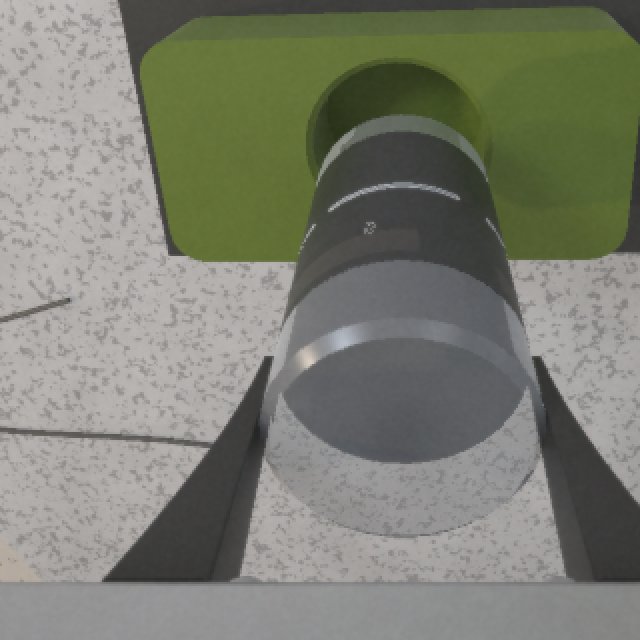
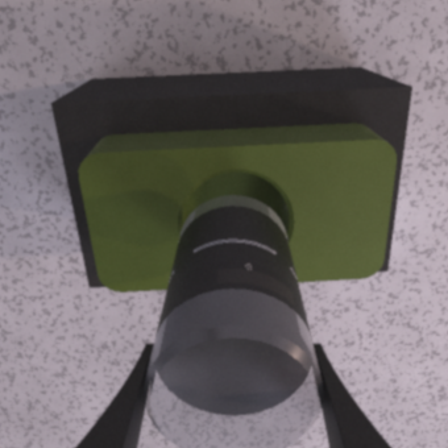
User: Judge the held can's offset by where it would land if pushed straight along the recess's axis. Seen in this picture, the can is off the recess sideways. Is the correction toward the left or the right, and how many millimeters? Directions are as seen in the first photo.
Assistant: Toward the left, 3 mm
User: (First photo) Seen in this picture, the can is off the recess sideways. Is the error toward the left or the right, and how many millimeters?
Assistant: Toward the right, 3 mm
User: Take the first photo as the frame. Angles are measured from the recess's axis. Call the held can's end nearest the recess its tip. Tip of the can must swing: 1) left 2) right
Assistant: 2
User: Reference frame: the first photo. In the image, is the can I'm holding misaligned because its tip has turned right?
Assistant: No
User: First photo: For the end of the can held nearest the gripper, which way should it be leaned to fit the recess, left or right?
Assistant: left
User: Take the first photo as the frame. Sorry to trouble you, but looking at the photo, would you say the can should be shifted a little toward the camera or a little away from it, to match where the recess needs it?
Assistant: toward
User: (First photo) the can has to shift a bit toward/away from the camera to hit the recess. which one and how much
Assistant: toward, 2 mm
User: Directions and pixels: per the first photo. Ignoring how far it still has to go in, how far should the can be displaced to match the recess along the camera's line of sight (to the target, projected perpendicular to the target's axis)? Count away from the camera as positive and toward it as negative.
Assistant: -2 mm
